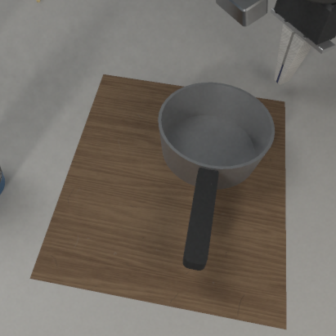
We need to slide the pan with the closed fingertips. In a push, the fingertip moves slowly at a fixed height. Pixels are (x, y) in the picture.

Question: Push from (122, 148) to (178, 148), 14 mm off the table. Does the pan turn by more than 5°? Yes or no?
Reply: No
